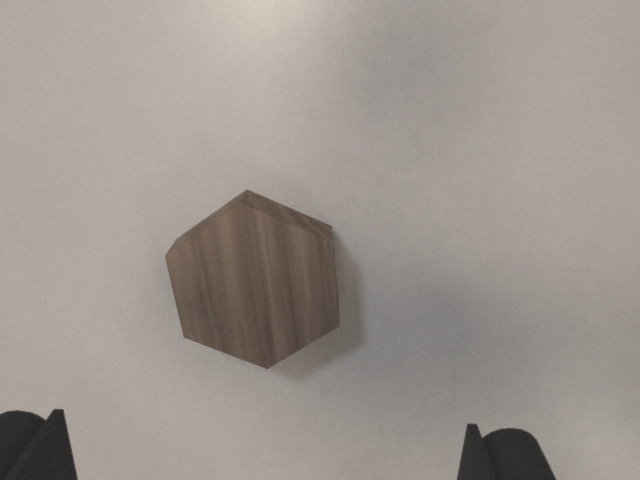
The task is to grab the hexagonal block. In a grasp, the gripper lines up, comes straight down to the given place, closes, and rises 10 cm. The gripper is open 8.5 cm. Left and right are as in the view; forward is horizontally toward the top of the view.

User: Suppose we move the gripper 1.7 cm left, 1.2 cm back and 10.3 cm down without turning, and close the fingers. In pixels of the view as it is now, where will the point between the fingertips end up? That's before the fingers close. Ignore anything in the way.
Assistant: [253, 280]

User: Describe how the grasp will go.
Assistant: It's held firmly, and lifts cleanly.
